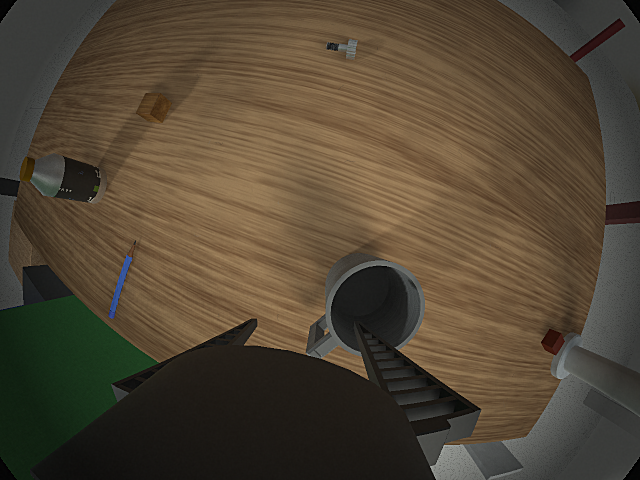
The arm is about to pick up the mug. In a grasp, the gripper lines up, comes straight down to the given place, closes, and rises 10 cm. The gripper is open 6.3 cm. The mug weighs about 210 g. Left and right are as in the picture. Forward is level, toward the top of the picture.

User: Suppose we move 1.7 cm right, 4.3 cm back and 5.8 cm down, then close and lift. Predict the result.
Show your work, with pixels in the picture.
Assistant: Open fingertips: (294, 345) and (363, 345)
Their height above the table: 4.8 cm
Way in: clear.
The fingers overlap it by 3.4 cm from their tips.
They only catch its edge, so the first finger pushes it aside.
Answer: A finger catches its edge, and pushes it aside.
